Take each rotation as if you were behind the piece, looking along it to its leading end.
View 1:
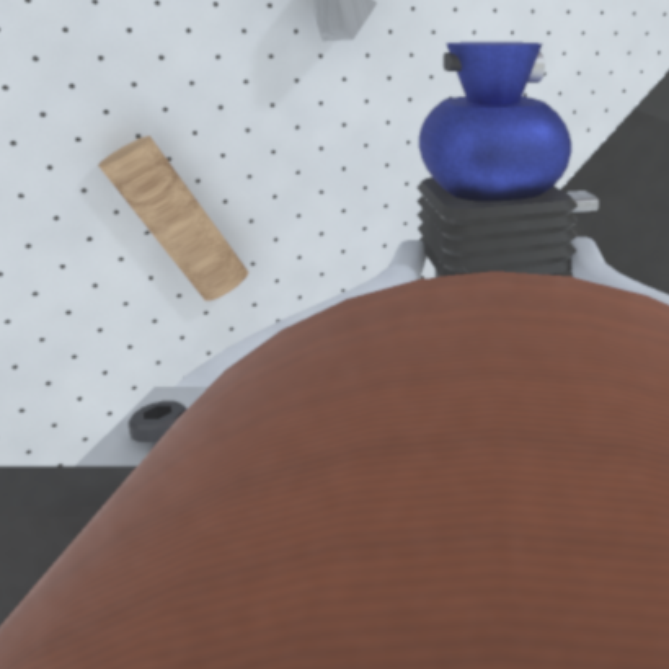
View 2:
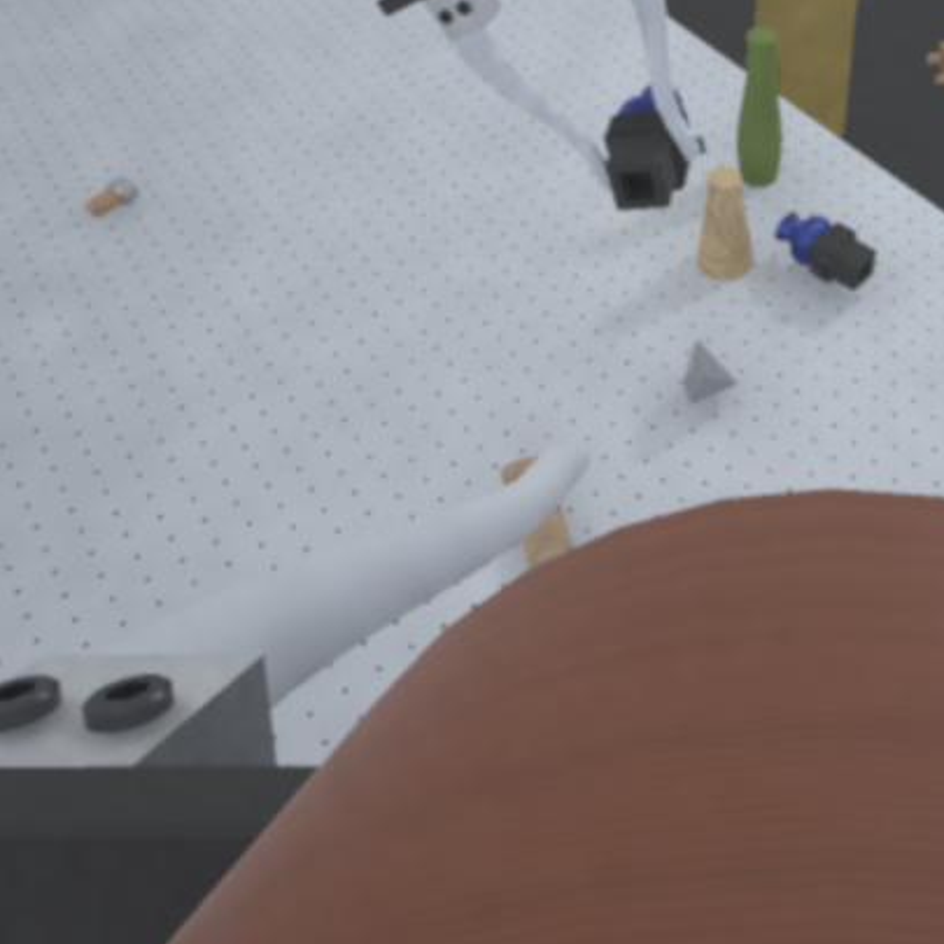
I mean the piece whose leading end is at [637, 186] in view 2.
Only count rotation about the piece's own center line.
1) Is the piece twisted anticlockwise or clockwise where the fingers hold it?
Anticlockwise
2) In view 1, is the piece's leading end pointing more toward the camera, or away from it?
Away
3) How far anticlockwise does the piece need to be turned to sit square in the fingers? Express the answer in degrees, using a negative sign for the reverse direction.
-18.1
